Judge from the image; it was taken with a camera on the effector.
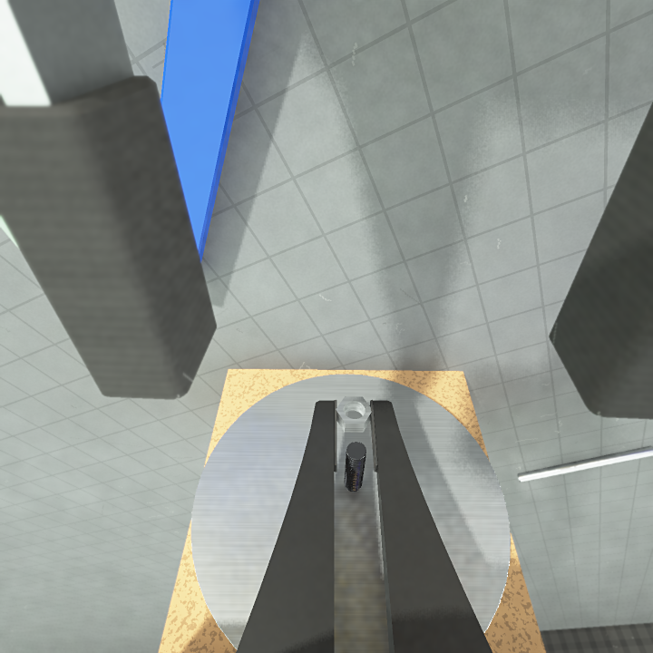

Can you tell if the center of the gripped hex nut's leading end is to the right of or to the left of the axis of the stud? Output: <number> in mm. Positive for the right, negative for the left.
-1.8

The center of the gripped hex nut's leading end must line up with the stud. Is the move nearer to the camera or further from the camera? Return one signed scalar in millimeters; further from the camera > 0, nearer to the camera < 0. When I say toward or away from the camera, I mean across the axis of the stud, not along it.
-10.2

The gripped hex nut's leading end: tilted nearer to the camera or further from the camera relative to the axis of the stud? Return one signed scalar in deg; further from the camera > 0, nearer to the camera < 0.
0

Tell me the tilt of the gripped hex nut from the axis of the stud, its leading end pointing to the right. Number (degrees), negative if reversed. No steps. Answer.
-1

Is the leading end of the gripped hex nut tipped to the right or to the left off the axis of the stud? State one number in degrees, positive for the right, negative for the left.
-1

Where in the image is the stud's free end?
(356, 450)

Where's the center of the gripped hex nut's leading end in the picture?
(353, 419)

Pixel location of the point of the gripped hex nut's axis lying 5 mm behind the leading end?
(354, 409)

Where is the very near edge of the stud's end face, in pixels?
(355, 459)

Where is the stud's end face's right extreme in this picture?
(366, 451)

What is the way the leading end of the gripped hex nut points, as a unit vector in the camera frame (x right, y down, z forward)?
[-0.03, 0.72, 0.70]

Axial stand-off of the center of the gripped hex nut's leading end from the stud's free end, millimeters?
0.2 mm

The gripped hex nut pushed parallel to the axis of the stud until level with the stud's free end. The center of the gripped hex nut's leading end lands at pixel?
(353, 419)

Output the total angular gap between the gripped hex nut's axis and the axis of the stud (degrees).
1°
